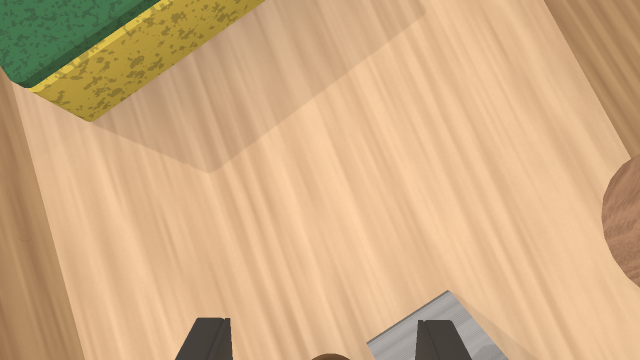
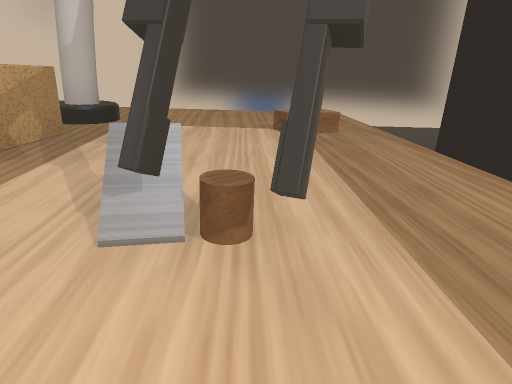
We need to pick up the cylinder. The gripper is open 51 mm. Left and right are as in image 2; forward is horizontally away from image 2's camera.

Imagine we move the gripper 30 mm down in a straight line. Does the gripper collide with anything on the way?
Yes
